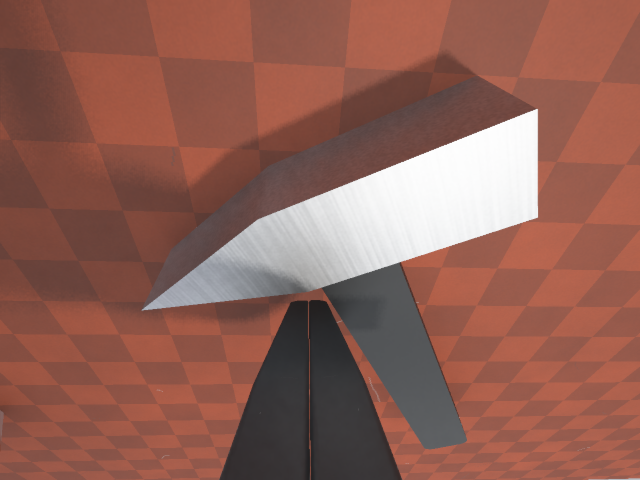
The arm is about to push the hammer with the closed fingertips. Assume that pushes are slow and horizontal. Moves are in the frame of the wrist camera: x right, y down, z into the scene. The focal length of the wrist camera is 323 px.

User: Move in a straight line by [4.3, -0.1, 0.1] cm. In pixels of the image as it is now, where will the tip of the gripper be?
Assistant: [422, 301]

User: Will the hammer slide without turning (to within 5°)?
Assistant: No.
